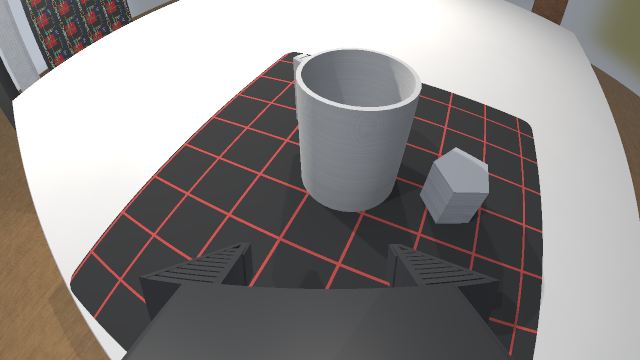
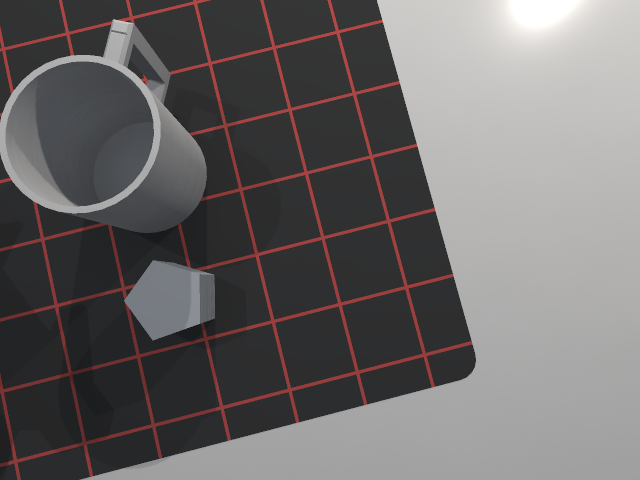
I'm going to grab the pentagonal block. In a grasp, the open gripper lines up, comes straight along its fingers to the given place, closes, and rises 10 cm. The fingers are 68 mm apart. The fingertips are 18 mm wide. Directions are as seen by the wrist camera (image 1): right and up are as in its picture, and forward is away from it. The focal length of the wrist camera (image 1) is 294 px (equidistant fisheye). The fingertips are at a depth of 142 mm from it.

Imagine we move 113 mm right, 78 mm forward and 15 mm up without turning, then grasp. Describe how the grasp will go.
It's held firmly, and lifts cleanly.

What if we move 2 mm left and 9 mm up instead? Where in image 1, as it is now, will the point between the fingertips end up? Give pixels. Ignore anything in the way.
(316, 242)

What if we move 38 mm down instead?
(319, 328)

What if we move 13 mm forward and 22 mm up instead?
(319, 213)

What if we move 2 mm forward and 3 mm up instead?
(319, 253)

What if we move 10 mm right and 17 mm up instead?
(340, 227)
